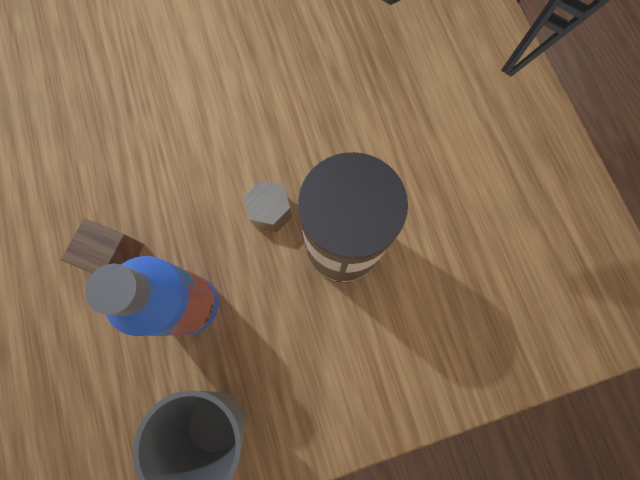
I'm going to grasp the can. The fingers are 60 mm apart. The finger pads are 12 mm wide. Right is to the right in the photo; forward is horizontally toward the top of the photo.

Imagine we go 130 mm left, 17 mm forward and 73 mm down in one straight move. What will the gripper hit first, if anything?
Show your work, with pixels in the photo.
Path of the gripper's tip: [448, 34] to [217, 94]
Height above the table: 187 mm to 114 mm
Nothing is in the way.
Answer: Nothing
